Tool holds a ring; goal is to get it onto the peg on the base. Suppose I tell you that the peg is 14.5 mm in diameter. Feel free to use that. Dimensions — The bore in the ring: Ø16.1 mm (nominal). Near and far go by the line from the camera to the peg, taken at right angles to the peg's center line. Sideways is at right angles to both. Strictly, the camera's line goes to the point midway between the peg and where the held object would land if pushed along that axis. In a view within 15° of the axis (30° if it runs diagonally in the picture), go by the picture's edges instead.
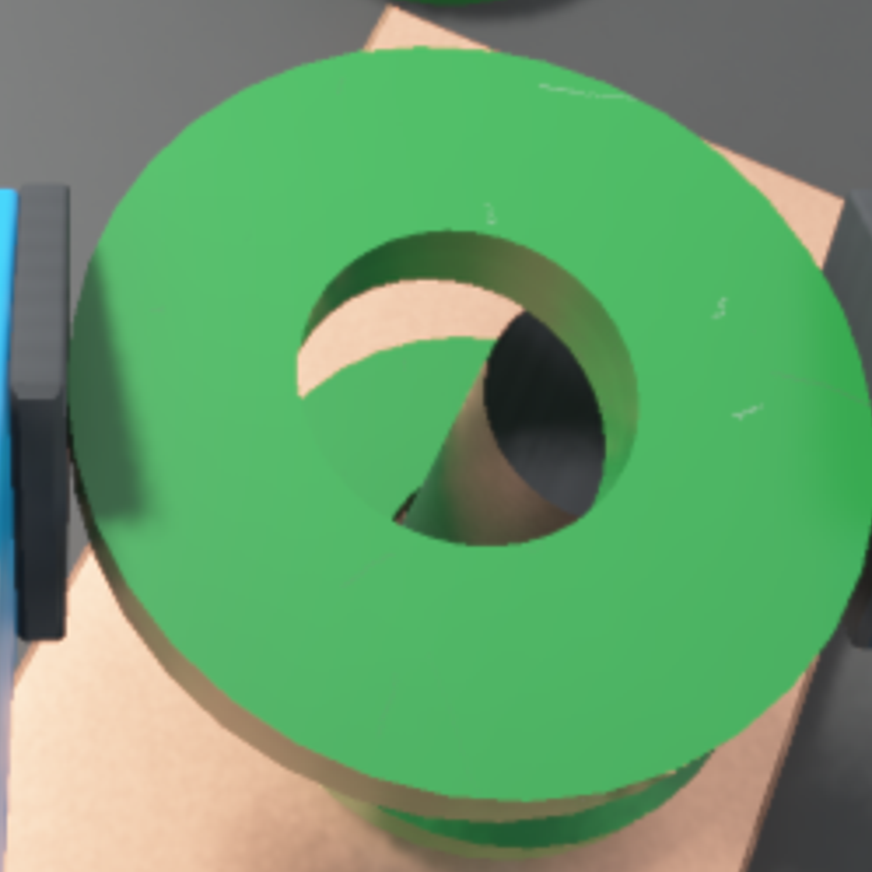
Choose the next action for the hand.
Move the ring 6.7 mm to the right and 10.8 mm further from the camera. Then guide it straight on.
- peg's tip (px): (611,402)
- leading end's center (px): (444,424)
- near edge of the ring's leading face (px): (242,742)
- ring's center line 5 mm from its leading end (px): (464,387)
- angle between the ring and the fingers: 67°
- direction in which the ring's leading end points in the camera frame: [-0.01, 0.49, 0.87]
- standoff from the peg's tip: 9.5 mm
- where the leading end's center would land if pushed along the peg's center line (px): (413,487)
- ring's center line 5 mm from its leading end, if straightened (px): (463,386)
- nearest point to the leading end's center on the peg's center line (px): (660,334)
